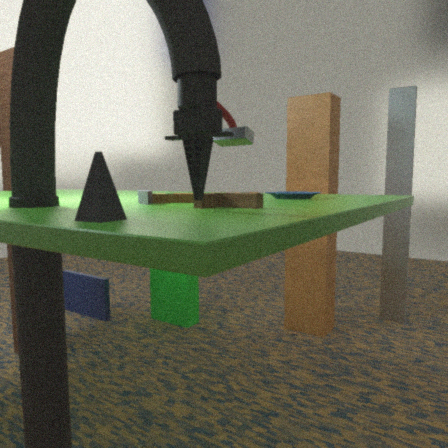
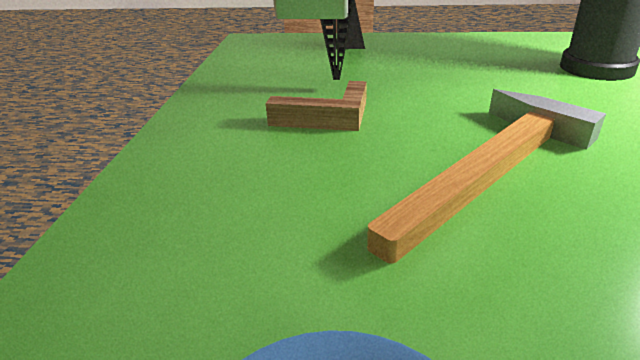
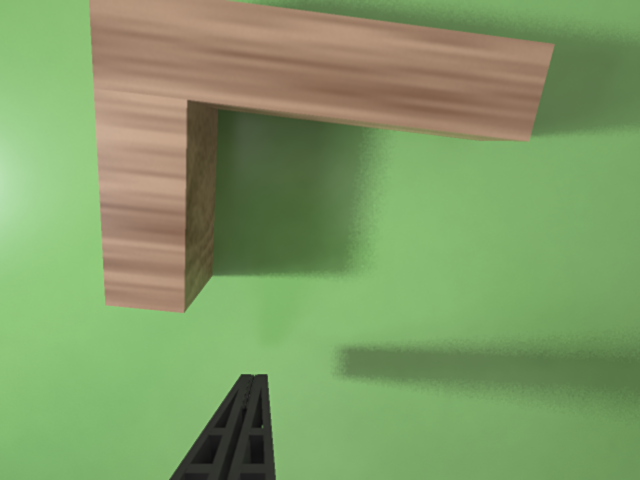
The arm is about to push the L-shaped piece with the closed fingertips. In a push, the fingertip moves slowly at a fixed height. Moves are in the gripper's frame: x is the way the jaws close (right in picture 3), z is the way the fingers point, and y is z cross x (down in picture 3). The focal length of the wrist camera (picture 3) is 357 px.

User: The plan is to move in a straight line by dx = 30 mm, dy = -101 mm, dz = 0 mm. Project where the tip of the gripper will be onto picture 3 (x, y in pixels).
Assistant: (363, 32)

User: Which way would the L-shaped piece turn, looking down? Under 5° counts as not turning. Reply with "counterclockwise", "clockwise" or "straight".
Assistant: counterclockwise

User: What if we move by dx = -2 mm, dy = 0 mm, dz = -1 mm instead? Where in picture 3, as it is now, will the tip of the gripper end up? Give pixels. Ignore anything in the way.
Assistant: (249, 393)
